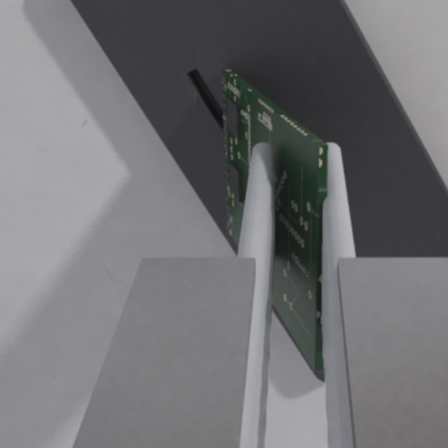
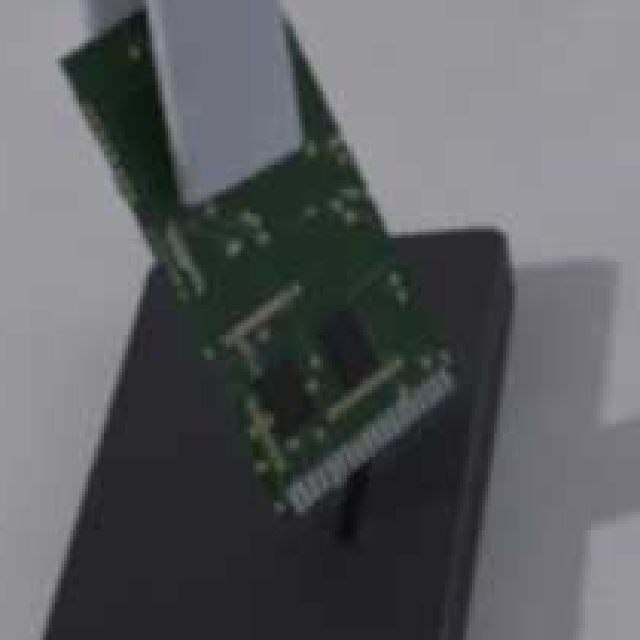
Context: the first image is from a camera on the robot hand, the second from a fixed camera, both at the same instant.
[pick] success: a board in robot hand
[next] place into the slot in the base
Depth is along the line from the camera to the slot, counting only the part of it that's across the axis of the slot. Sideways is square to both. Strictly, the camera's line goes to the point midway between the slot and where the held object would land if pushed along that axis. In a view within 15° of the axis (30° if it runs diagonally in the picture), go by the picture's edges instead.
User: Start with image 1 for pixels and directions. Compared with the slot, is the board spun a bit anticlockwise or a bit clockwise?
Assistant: clockwise
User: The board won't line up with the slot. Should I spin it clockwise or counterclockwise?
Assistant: Spin it 30.7° counterclockwise.
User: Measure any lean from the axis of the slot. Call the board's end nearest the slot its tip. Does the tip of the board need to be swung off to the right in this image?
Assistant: Yes.
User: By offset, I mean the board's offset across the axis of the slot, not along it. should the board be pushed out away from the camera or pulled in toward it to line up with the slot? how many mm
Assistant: pulled in toward the camera, 2.1 mm
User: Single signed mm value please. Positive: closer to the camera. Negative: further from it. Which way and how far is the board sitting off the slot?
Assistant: -2.1
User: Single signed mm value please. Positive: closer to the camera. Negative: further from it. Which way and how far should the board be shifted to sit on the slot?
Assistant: 2.1
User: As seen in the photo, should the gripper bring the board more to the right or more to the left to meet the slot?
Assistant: It should bring it more to the right.
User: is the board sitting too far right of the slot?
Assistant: no
